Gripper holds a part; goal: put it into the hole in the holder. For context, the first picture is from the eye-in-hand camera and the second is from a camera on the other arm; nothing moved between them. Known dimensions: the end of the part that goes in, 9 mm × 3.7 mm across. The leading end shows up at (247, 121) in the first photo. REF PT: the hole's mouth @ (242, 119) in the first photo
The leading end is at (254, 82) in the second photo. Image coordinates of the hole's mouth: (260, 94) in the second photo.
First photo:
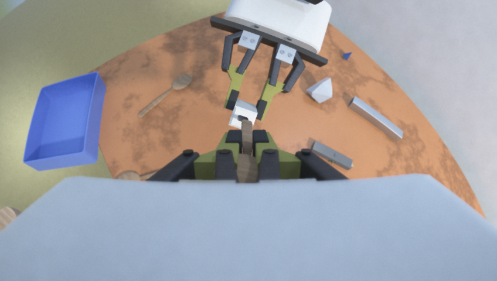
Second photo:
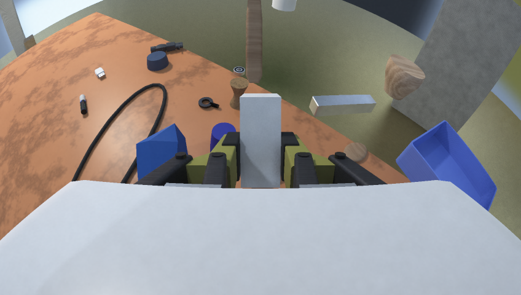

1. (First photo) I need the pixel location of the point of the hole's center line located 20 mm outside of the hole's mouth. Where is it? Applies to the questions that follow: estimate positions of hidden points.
(242, 124)

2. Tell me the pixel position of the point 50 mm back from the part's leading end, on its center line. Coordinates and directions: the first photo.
(247, 139)

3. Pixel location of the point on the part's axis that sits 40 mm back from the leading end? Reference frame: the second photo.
(254, 15)

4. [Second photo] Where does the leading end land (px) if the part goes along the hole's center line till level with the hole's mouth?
(254, 94)

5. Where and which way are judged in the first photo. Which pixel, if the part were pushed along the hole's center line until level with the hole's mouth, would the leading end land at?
(247, 119)

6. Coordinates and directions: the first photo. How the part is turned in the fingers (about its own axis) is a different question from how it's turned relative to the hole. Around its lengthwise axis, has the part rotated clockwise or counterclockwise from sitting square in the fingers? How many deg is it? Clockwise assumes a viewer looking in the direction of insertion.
clockwise, 16°

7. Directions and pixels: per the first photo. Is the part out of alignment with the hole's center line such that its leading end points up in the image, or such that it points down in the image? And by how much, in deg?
0°

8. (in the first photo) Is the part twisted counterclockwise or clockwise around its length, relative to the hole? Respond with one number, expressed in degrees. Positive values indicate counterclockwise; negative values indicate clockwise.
4

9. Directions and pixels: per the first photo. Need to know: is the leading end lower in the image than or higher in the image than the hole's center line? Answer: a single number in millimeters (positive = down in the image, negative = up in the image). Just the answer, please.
0
